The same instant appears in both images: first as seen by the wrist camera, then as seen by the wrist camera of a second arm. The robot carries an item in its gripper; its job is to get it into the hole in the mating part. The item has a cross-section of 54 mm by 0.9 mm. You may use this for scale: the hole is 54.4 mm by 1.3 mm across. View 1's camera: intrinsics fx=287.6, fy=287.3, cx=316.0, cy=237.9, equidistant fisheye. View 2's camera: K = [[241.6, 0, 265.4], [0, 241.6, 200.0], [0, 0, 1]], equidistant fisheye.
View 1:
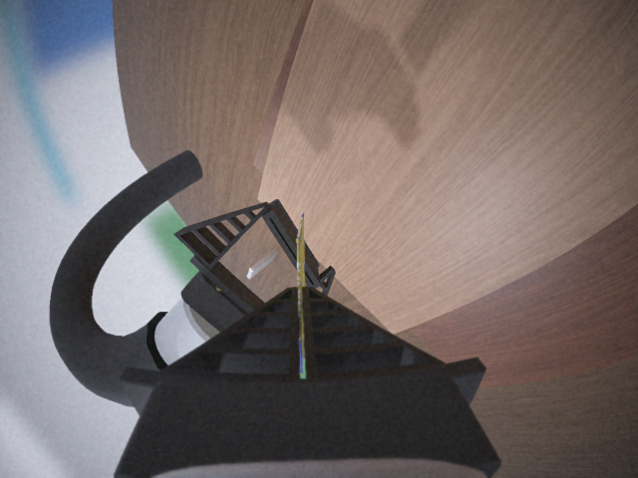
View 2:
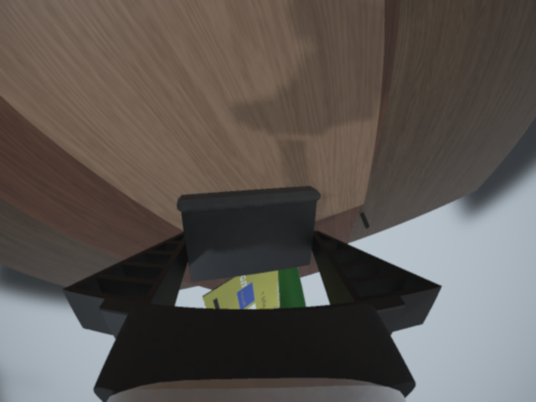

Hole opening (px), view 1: [292, 252]
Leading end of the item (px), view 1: [303, 254]
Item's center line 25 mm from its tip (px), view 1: [302, 265]
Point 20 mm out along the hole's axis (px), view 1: [291, 263]
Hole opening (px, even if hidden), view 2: [251, 269]
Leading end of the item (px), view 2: [243, 271]
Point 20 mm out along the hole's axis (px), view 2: [252, 298]
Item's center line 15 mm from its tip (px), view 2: [246, 291]
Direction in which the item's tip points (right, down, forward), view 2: [-0.07, -0.92, -0.38]
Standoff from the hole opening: 5 mm
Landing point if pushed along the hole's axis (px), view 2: [242, 263]
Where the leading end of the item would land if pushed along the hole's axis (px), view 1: [303, 251]

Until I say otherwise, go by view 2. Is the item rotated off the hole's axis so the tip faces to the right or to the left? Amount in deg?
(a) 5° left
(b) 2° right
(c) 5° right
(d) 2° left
a

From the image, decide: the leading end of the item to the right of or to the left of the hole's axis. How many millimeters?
5 mm left

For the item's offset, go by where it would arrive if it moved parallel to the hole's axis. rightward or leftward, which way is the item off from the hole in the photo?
leftward

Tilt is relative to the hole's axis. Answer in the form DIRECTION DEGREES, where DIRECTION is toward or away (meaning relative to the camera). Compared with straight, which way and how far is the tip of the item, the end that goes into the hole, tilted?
toward 2

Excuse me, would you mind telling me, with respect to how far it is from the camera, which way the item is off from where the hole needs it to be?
Too far from the camera

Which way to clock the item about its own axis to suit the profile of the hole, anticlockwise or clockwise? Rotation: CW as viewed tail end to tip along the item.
Anticlockwise
